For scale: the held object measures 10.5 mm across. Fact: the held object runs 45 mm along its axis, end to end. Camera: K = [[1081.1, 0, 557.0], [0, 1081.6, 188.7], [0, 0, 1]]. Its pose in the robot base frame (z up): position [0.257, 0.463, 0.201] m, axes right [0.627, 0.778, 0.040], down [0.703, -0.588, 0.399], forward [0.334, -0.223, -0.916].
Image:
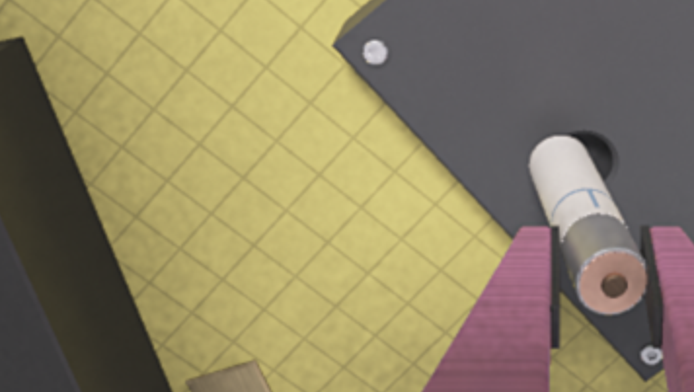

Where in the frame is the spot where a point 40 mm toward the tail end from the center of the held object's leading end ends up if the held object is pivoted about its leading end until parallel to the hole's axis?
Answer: [570, 270]
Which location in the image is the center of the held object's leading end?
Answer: [558, 163]
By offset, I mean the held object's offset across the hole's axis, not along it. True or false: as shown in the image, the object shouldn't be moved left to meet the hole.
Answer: True
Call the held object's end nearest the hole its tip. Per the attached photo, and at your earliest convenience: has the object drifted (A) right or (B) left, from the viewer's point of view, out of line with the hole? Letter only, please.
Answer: B
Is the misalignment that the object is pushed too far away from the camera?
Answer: No
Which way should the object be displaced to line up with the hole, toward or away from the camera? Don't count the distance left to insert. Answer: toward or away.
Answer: away
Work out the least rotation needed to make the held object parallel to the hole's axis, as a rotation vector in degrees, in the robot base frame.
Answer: [6, -5, 0]
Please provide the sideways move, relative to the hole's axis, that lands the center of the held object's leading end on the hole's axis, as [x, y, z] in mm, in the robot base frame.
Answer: [5.4, 1.8, 0.0]
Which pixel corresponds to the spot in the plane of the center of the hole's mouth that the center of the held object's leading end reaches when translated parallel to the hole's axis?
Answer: [557, 148]
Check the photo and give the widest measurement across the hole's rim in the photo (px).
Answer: 61 px
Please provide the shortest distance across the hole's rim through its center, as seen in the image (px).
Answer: 56 px
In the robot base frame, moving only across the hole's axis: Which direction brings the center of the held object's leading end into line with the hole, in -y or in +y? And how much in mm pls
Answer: +y, 1.8 mm
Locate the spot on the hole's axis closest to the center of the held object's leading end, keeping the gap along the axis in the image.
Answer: [585, 179]
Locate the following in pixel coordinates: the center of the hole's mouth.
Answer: [583, 163]
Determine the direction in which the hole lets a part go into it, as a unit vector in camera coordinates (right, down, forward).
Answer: [-0.04, -0.40, 0.92]
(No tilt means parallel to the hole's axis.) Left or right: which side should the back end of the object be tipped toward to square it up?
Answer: Left
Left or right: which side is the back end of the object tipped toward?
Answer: Right
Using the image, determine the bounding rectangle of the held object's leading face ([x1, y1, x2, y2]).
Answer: [530, 136, 587, 189]
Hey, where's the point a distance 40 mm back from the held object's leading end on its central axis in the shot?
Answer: [607, 269]
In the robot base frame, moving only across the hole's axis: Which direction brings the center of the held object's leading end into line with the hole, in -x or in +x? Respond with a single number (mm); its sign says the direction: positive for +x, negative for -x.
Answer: +5.4
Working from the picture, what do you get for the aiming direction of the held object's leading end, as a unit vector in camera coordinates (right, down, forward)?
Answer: [-0.17, -0.40, 0.90]
